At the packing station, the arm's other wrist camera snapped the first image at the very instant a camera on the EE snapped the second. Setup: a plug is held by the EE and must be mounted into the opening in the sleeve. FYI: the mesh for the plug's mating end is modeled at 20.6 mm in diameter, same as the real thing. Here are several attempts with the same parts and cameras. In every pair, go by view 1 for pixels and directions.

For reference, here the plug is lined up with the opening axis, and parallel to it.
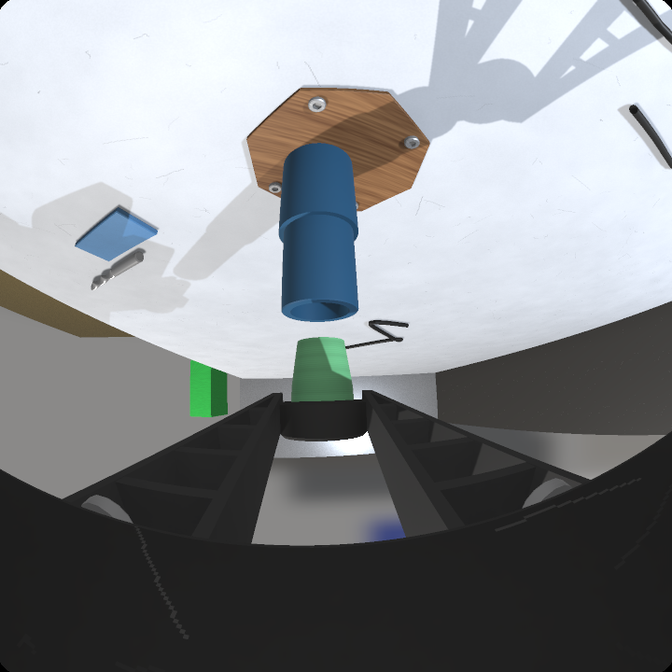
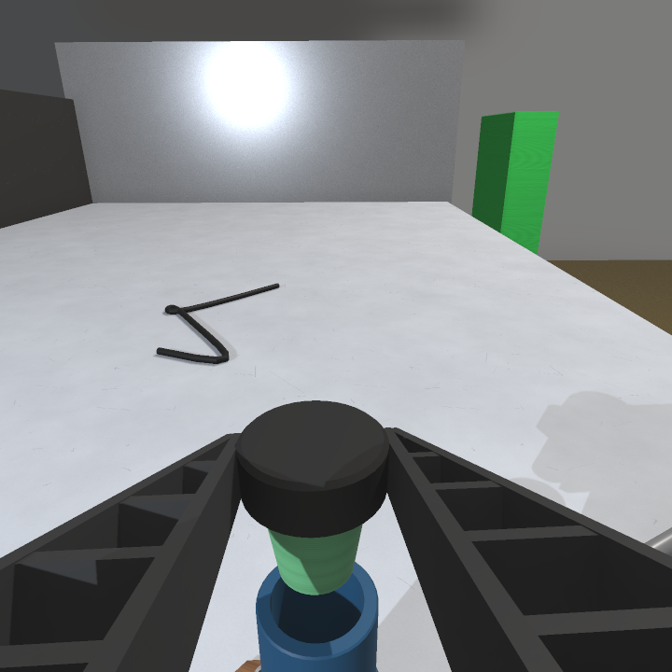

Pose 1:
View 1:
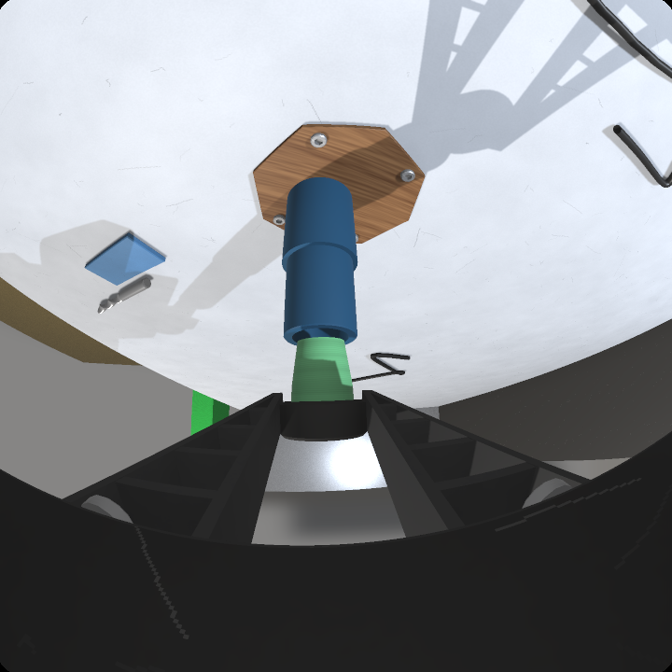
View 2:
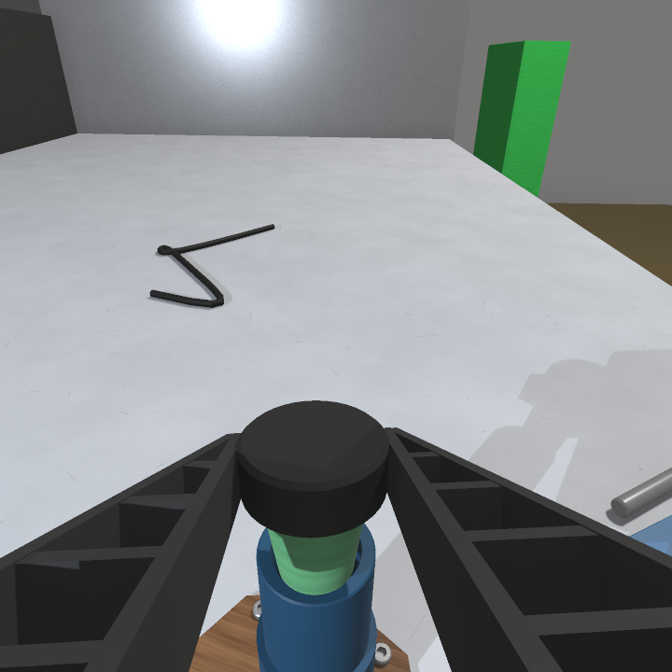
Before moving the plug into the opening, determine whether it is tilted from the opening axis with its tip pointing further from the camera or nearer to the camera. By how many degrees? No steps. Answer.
7.0 degrees nearer
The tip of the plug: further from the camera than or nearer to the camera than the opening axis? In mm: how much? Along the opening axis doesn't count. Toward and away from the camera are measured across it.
6.2 mm nearer
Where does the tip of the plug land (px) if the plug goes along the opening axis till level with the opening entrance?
[320, 332]
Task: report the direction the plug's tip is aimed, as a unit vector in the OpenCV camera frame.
[-0.04, -0.98, 0.21]

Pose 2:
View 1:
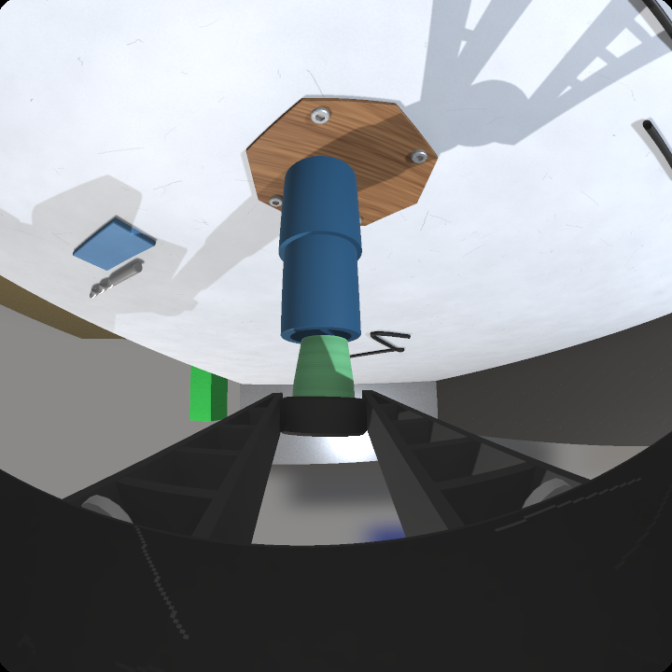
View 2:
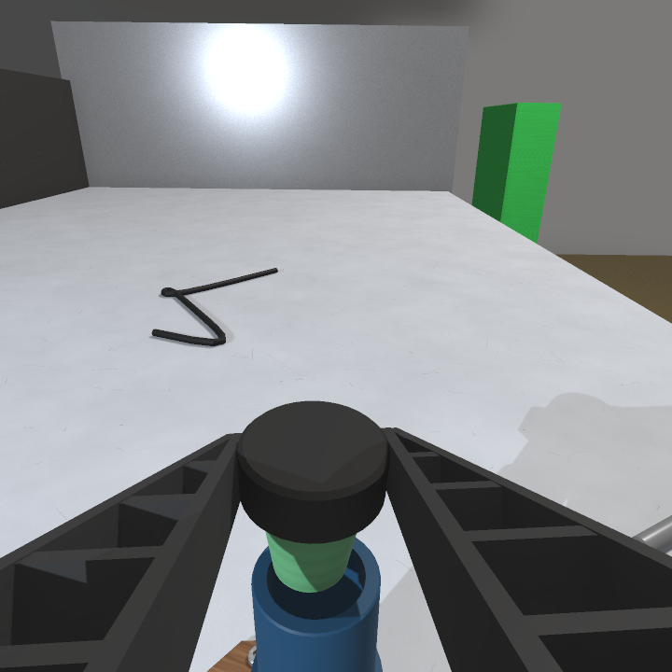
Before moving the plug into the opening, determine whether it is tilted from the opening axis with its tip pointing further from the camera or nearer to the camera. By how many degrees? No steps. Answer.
2.6 degrees further
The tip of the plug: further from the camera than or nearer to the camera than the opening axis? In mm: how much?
3.2 mm further
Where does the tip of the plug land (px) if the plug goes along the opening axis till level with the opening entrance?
[324, 339]
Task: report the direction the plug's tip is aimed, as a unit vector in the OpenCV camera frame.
[0.01, -0.96, 0.28]

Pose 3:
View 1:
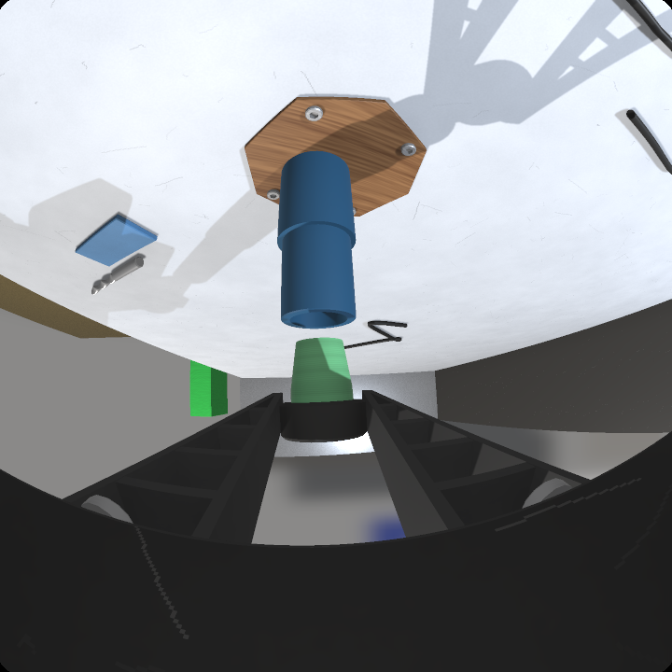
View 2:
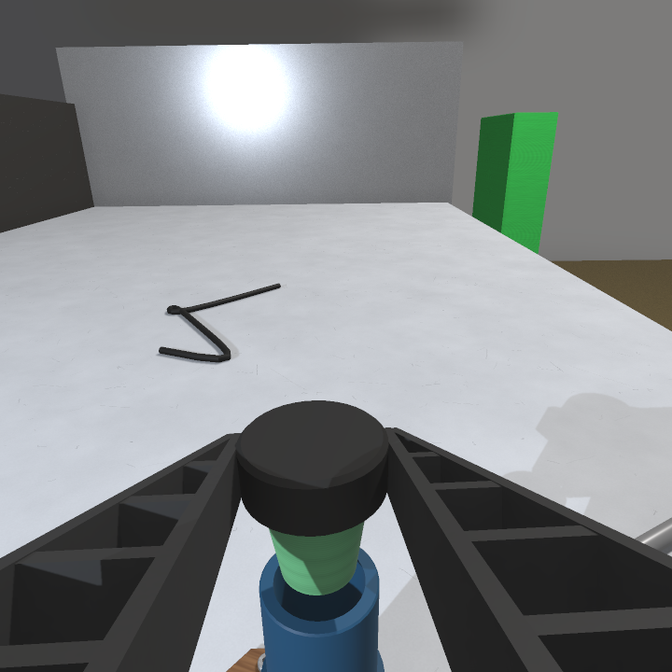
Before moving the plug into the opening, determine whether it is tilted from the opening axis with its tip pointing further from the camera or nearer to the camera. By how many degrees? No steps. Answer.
0.5 degrees nearer
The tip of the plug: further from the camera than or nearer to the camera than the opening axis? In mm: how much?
3.6 mm nearer
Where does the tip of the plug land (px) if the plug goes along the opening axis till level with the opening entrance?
[318, 317]
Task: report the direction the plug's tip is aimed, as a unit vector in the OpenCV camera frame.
[-0.06, -0.98, 0.20]

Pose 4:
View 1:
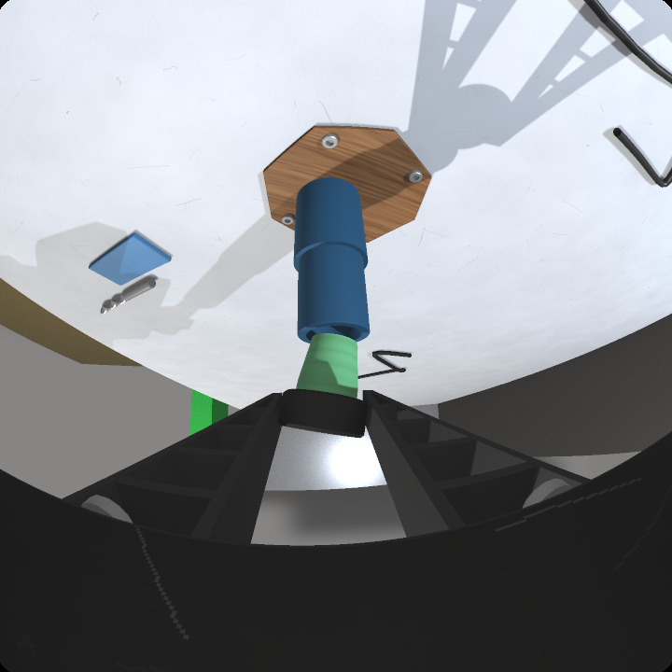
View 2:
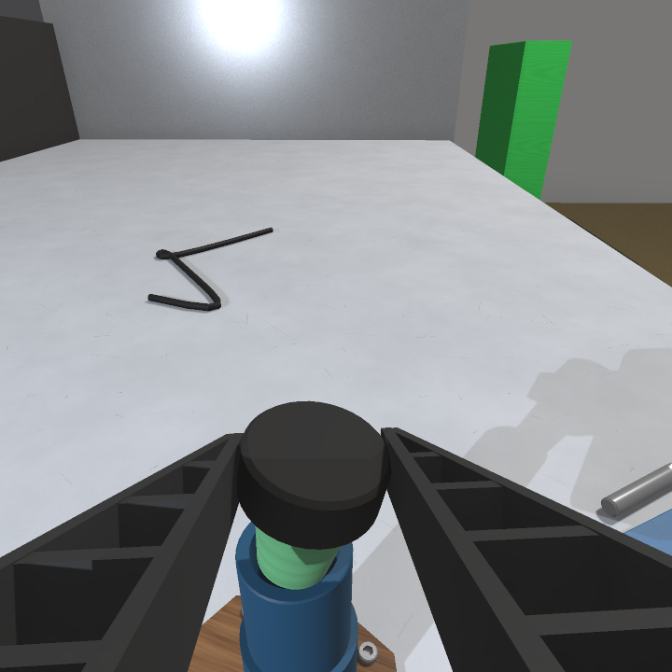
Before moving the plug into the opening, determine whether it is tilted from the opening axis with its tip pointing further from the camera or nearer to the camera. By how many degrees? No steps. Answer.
1.1 degrees further
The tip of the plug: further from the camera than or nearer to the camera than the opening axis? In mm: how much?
5.2 mm nearer
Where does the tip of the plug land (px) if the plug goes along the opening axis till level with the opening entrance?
[334, 330]
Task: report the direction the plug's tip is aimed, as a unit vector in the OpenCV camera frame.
[0.15, -0.93, 0.34]

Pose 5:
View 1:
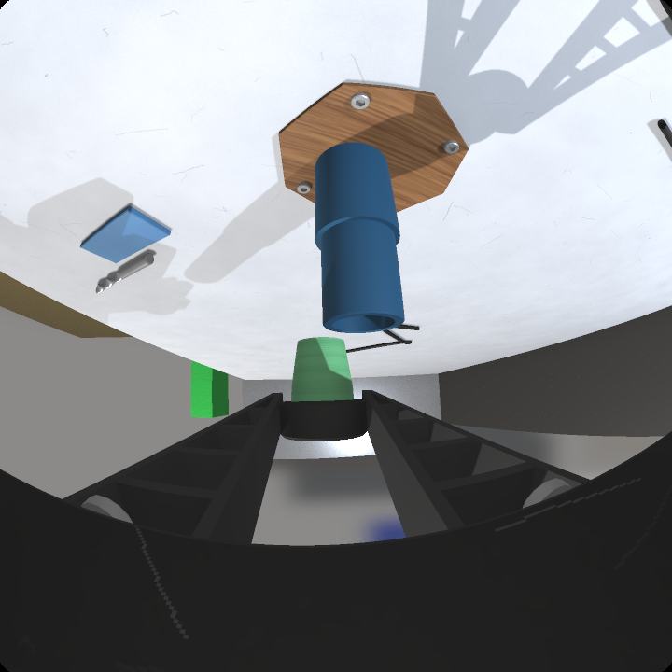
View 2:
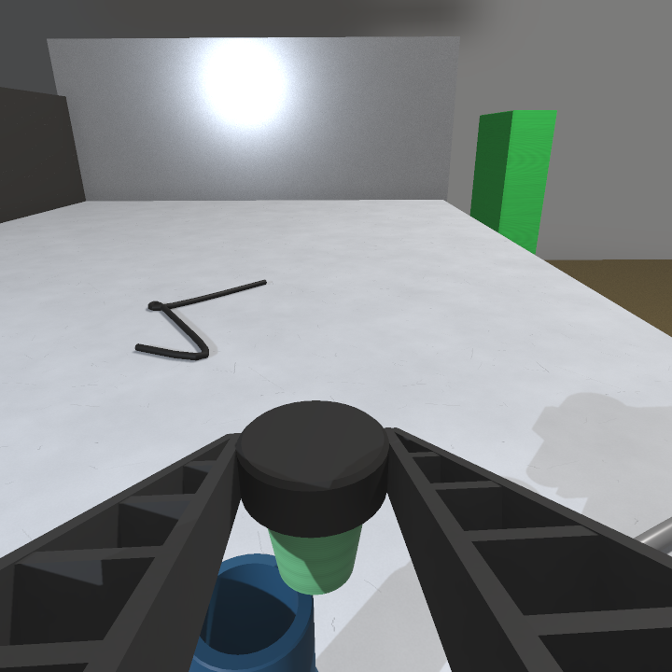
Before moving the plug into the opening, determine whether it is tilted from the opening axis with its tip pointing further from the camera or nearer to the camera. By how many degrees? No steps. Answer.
0.0 degrees
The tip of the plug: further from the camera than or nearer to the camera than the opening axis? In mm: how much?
4.7 mm further
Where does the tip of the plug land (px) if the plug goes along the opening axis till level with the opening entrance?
[320, 329]
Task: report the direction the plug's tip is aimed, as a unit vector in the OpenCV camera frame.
[-0.04, -0.98, 0.21]
